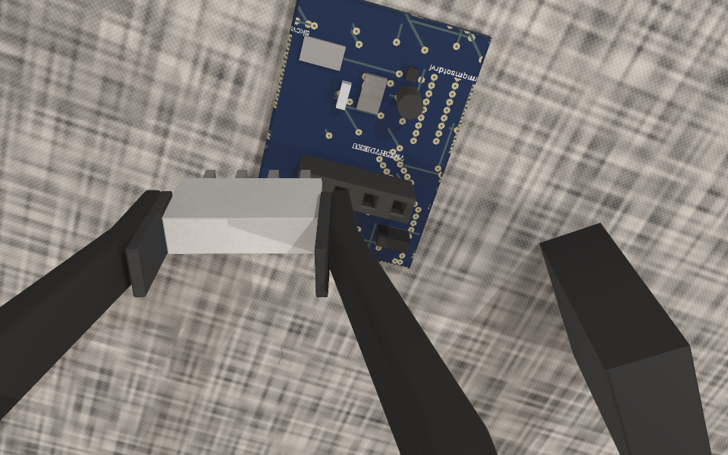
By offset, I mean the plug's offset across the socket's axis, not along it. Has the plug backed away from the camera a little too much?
No
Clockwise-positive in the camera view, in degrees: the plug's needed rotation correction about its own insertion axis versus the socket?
15°
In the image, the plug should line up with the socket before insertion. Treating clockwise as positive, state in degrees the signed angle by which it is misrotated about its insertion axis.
-15°
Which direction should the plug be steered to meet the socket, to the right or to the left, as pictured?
It should be steered to the right.
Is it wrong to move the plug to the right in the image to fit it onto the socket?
No
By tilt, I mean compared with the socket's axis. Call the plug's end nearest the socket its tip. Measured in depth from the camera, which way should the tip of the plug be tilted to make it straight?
Away from the camera
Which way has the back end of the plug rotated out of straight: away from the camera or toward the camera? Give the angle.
Away from the camera, 3°
